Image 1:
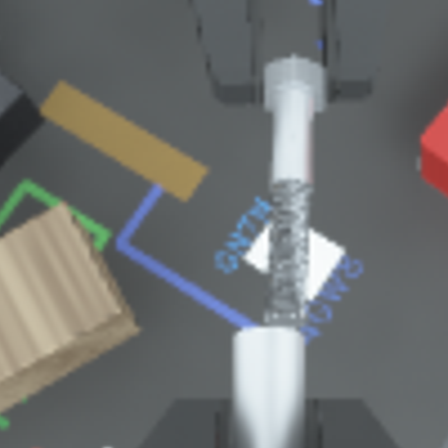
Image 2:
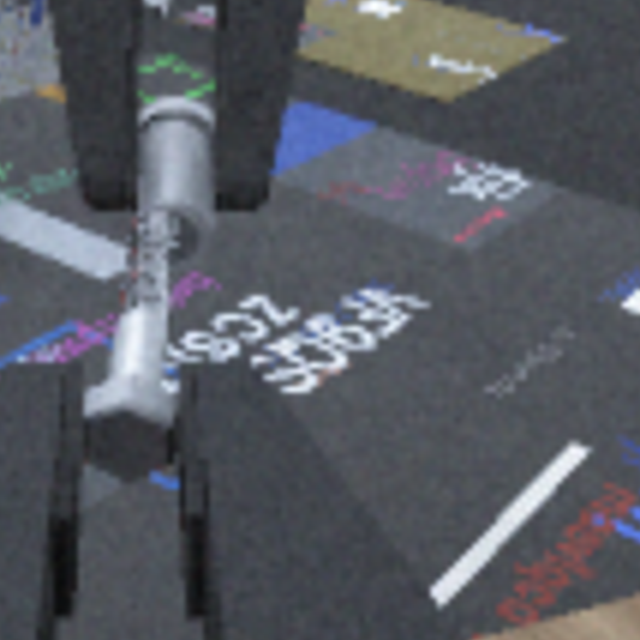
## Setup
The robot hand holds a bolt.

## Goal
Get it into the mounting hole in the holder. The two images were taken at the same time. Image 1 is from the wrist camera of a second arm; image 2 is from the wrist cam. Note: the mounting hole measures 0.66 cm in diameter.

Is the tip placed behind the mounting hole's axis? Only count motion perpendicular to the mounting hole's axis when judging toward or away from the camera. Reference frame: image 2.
no
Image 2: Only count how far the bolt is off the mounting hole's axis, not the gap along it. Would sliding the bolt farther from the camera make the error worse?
No
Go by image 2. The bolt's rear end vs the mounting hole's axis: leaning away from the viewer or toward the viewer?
away
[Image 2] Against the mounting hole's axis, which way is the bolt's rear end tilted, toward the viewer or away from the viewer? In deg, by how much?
5° away
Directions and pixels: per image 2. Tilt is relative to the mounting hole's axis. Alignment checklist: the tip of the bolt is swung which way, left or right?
right
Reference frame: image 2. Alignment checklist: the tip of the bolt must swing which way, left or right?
left
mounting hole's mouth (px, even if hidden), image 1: [268, 336]
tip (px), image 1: [285, 322]
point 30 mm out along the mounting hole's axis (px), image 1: [268, 142]
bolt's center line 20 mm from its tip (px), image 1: [290, 195]
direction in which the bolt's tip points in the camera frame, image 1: [-0.04, 0.90, -0.43]
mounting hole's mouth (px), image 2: [173, 238]
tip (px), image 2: [154, 230]
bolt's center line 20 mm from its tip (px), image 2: [142, 323]
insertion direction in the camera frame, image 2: [0.02, -0.37, 0.93]
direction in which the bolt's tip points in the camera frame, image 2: [0.07, -0.45, 0.89]
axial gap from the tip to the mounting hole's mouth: 1.5 mm
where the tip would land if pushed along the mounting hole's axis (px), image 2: [154, 225]
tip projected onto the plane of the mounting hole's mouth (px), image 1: [285, 333]
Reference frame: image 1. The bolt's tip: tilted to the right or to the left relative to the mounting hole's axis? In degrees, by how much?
2° left
